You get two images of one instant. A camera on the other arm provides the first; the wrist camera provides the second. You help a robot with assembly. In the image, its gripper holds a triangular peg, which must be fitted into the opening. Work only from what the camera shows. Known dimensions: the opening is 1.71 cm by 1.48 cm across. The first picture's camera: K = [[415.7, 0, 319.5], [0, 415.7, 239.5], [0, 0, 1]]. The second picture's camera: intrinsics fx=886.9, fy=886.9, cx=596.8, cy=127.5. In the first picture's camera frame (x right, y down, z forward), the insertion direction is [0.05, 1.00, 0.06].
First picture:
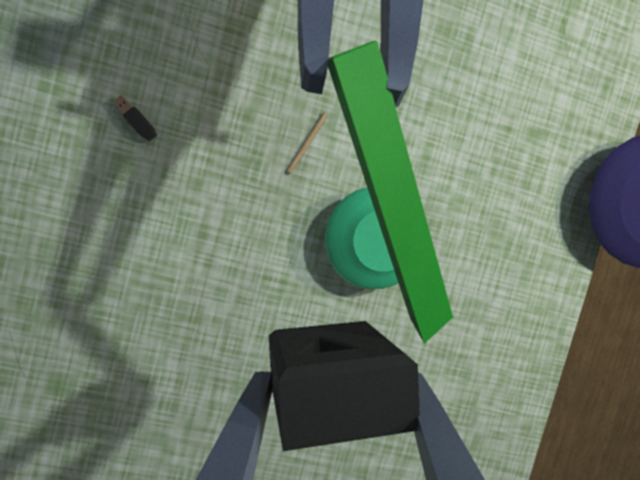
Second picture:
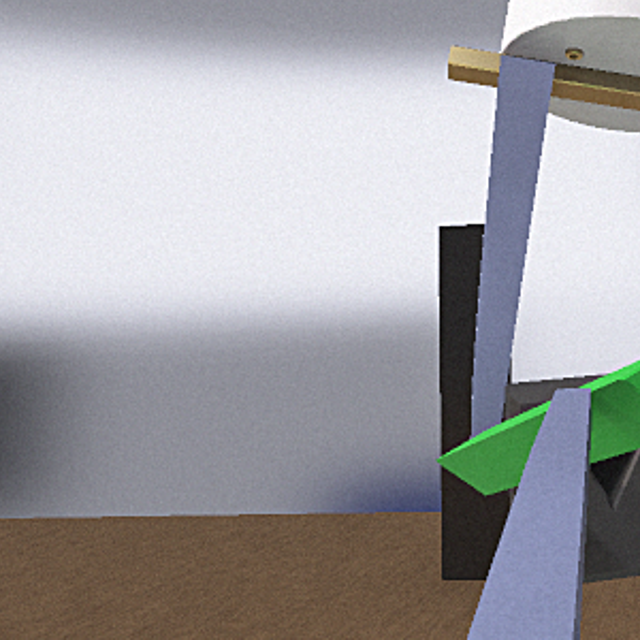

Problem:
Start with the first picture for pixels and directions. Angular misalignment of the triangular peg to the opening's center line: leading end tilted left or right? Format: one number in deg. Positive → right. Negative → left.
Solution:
15
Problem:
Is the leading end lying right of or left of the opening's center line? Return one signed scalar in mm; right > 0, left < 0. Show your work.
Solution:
Leading end at (429, 327), opening at (325, 345)
Gap along the axis ≈ 3.4 mm
Pushed straight in, it lands at (429, 338)
Its miss has a component of 104.8 px right
Scale that way ≈ 3.28 px/mm
Offset = 104.8 / 3.28 = 32.0 mm
Answer: 32.0
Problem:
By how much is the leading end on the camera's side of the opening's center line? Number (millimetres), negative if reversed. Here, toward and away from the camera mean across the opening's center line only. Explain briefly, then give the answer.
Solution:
The first picture: leading end at (429, 327), opening at (325, 345)
The second picture: leading end at (468, 461), opening at (610, 460)
Let g be the gap along the axis, d the offset away from the first picture's camera, and s the offset to the right in the first picture
s ≈ 31.9 mm
In the first picture it looks 3.9 mm out along the axis: 0.95 g + 0.3 d - 0.04 s = 3.9
In the second picture it looks -22.9 mm across the axis (right is positive): -0.83 d - 0.56 s = -22.9
Solving: g = 3.5 mm, d = 6.1 mm
Answer: -6.1
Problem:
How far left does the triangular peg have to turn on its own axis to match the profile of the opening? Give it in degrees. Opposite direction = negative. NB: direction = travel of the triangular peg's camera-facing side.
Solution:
22
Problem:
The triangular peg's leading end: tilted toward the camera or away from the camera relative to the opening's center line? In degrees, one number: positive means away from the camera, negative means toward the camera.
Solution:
22
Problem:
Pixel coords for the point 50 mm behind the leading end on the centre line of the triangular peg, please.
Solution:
(384, 179)
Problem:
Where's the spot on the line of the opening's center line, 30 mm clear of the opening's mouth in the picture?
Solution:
(320, 247)
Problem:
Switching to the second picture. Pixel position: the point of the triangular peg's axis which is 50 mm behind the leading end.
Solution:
(569, 421)
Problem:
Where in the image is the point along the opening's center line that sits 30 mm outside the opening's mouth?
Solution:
(637, 490)
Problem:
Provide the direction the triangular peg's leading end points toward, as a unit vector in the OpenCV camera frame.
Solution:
[-0.47, 0.43, 0.77]
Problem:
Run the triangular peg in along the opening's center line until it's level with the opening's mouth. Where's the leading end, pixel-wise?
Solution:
(468, 458)
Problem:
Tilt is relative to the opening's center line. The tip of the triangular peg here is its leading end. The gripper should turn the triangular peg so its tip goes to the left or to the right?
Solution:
So the tip goes to the right.
